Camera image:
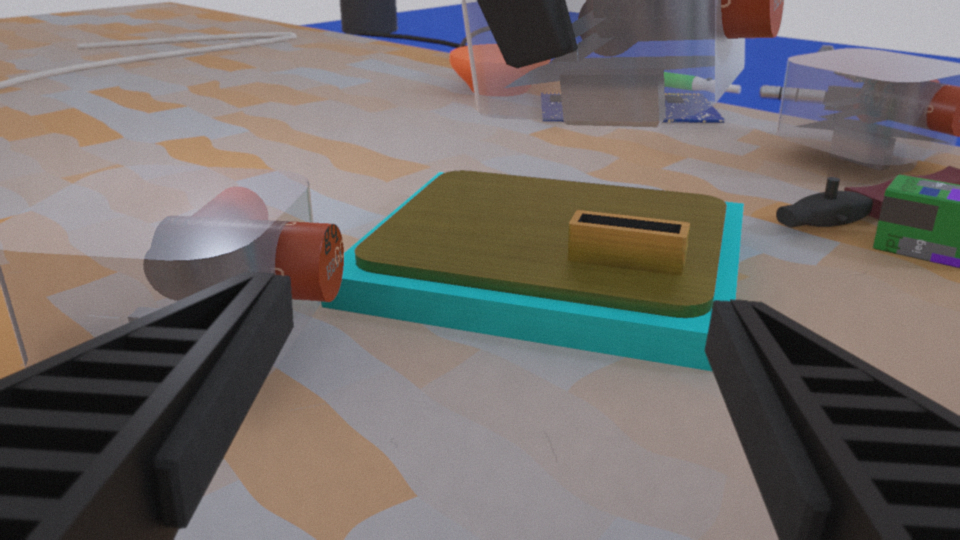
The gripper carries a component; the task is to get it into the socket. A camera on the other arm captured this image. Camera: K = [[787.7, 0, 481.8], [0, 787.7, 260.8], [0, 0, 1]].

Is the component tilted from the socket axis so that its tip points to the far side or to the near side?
far side
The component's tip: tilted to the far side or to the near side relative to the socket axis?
far side
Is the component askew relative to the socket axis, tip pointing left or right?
right
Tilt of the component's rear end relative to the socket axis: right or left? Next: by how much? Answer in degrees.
left, 7 degrees
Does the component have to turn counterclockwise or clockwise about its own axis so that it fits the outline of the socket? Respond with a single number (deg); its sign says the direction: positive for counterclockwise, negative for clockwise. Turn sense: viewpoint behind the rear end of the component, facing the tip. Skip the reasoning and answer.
+10
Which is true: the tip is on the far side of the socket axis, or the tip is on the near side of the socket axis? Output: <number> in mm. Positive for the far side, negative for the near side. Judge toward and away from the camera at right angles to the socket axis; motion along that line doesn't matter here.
+0.6
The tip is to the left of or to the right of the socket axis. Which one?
left
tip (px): x=613, y=123
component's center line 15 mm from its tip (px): x=609, y=57
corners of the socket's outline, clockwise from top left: x=582, y=213, x=682, y=224, x=679, y=234, x=577, y=222
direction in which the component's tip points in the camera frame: [0.14, 0.88, 0.45]
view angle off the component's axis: 72 degrees
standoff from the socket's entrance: 24.1 mm
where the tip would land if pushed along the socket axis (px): x=607, y=220
